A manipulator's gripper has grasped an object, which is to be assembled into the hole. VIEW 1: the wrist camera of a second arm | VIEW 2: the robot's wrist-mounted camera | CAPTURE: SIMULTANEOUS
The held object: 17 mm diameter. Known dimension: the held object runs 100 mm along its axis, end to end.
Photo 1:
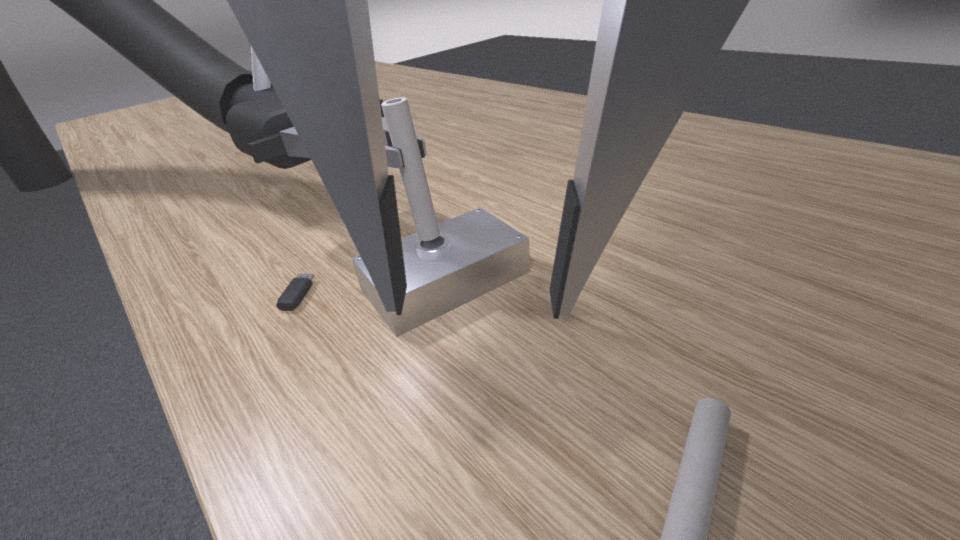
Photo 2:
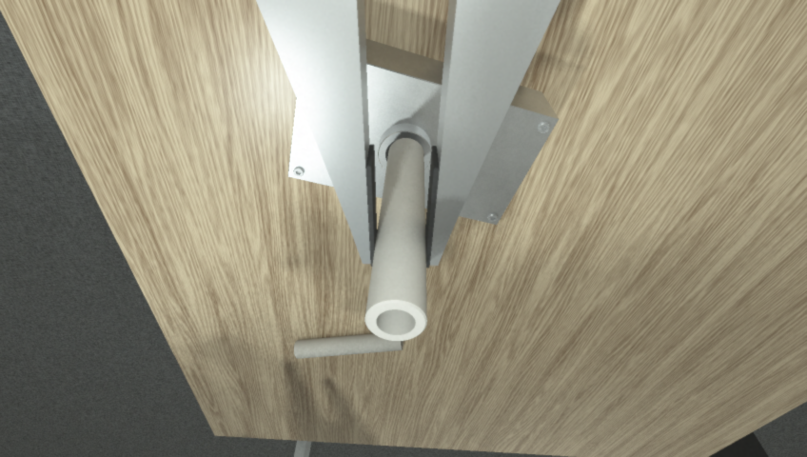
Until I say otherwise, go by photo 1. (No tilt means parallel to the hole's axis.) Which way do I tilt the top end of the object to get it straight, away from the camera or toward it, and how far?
Toward the camera, 3 degrees

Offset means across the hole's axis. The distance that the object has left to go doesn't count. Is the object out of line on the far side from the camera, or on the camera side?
On the far side from the camera, 3.1 mm.

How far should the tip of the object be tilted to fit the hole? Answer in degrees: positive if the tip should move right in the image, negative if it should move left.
-4°

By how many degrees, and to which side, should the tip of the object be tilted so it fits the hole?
4° to the left

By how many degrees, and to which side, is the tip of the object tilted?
4° to the right

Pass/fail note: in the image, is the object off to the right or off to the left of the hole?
Off to the left
